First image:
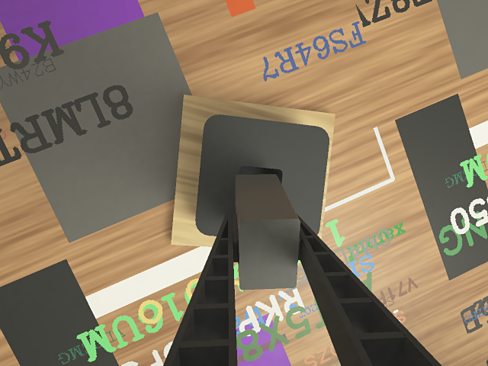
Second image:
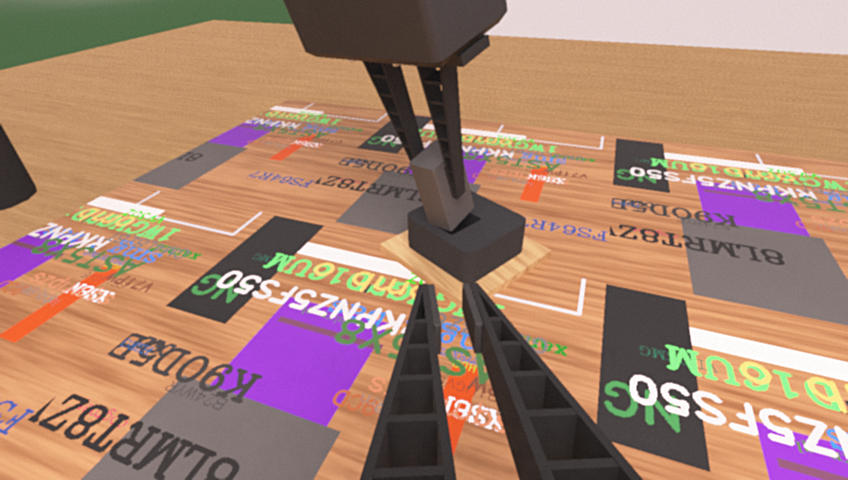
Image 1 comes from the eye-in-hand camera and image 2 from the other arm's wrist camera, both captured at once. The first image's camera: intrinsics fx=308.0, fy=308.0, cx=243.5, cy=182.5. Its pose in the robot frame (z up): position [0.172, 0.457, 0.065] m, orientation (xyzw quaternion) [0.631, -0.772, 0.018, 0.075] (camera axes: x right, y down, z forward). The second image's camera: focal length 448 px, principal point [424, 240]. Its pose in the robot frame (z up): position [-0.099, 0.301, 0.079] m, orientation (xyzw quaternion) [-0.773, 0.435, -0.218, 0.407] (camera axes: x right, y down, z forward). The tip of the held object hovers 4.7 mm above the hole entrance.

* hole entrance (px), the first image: [258, 196]
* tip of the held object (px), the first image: [255, 200]
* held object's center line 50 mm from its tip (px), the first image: [267, 251]
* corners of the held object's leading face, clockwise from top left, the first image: [234, 174], [277, 174], [275, 225], [235, 226]
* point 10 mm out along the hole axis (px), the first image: [262, 198]
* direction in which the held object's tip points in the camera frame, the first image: [-0.05, -0.32, 0.94]
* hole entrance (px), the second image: [455, 220]
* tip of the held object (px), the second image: [451, 214]
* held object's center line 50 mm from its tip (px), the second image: [435, 158]
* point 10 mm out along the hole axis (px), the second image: [455, 208]
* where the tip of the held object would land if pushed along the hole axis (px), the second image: [451, 220]
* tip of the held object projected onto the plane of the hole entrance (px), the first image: [254, 199]
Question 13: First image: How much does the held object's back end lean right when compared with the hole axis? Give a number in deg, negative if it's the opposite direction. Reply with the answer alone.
-5
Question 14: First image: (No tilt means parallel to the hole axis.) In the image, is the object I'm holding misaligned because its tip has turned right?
Yes
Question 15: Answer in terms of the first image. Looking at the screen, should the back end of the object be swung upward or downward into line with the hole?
upward
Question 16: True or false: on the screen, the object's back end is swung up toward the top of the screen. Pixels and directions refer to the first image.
False
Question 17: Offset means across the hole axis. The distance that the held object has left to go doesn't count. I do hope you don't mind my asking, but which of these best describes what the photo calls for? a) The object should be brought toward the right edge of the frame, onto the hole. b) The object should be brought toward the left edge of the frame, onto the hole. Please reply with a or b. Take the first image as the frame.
a
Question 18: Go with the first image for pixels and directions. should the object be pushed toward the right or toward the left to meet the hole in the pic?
toward the right
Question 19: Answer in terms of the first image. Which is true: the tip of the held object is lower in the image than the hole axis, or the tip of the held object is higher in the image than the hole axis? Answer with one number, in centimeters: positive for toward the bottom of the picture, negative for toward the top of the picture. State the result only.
0.19
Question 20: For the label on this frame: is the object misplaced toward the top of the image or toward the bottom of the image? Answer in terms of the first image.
Bottom
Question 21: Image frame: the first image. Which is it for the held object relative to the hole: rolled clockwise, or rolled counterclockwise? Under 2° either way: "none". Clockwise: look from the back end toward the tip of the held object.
counterclockwise
